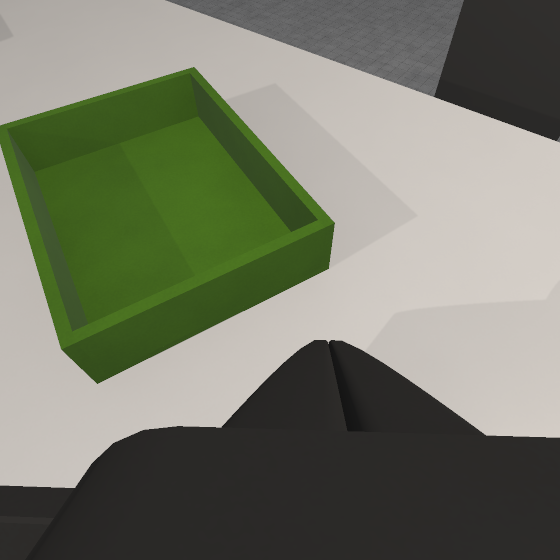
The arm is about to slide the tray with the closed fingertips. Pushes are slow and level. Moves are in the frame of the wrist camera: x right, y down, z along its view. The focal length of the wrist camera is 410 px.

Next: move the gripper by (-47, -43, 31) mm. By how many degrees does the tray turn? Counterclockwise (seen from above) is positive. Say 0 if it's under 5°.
0
